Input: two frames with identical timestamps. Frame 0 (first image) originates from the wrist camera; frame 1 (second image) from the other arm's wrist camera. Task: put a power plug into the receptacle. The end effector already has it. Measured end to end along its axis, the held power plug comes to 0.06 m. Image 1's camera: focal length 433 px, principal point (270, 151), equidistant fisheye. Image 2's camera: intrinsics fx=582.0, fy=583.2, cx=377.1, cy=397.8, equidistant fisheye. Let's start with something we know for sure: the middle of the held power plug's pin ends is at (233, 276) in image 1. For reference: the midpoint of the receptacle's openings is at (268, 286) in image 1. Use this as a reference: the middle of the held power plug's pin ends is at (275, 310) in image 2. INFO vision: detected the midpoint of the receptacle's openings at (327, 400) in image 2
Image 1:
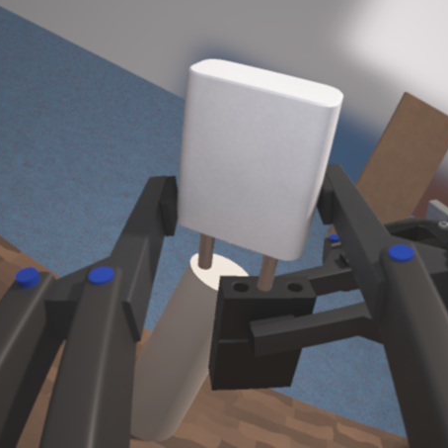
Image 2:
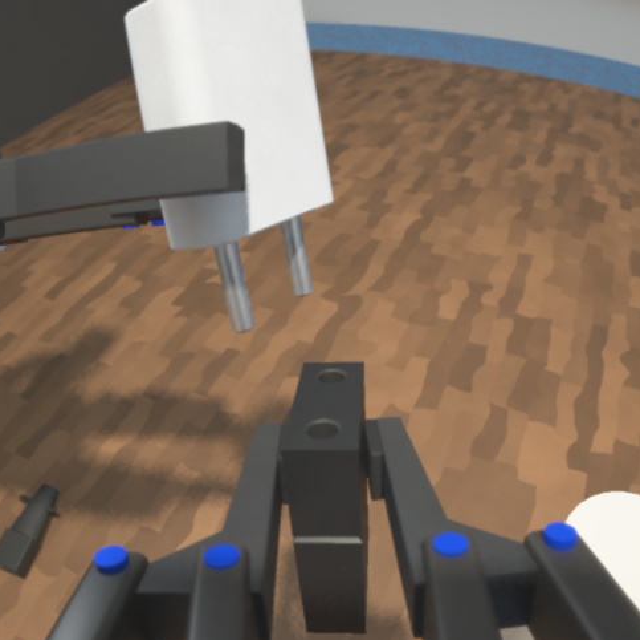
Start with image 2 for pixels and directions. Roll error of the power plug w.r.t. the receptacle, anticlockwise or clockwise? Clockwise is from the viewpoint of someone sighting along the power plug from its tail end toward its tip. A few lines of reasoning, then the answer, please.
Across its tip, its midline runs from (267, 310) to (283, 311)
Matched to the receptacle, that would run from (265, 312) to (285, 309)
So it's rolled about 29° clockwise
Final answer: clockwise
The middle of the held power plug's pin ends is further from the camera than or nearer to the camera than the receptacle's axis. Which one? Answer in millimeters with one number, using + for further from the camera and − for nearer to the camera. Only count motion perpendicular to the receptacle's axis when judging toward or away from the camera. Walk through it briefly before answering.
Image 2: tip at (275, 310), receptacle at (327, 400)
Image 1: tip at (233, 276), receptacle at (268, 286)
Let g be the gap along the axis, d the offset away from image 2's camera, and s the offset to the right in image 2
s ≈ -8.4 mm
In image 2 it looks 18.2 mm out along the axis: 0.87 g + 0.49 d + 0.02 s = 18.2
In image 1 it looks -10.5 mm across the axis (right is positive): -0.88 d - 0.47 s = -10.5
Solving: g = 11.9 mm, d = 16.4 mm
Final answer: 16.4
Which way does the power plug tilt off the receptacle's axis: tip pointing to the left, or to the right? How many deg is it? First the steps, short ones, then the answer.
Tip at (275, 310)
50 mm back along its center line: (226, 55)
If it were straight, that would be at (259, 49)
The difference has a component of 33.1 px to the left
At about 5.63 px/mm, that's 33.1 / 5.63 = 5.9 mm
Its tail end leans asin(5.9 / 50) = 7° that way, so its tip points to the right
Final answer: right, 7°
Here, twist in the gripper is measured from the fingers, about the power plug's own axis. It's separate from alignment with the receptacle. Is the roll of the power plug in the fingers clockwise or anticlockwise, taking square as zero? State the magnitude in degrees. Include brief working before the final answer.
Across its tip, its midline runs from (267, 310) to (283, 311)
Square in the fingers, that would run from (265, 311) to (285, 309)
So it's rolled about 23° clockwise
Final answer: clockwise, 23°
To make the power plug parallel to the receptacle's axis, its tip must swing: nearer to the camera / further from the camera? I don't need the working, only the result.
further
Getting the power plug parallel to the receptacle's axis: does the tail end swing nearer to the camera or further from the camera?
nearer
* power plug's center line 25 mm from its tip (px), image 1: (244, 207)
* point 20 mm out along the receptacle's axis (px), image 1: (278, 236)
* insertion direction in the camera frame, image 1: [-0.16, 0.94, 0.31]
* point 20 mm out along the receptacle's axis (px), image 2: (321, 295)
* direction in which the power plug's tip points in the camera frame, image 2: [0.14, 0.87, 0.46]
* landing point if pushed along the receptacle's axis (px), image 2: (280, 364)
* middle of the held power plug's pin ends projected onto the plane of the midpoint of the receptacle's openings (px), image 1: (229, 307)
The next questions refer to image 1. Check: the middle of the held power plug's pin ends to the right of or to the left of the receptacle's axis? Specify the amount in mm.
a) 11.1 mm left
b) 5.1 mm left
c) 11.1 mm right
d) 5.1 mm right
a
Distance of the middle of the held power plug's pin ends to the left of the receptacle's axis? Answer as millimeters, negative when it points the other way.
11.1
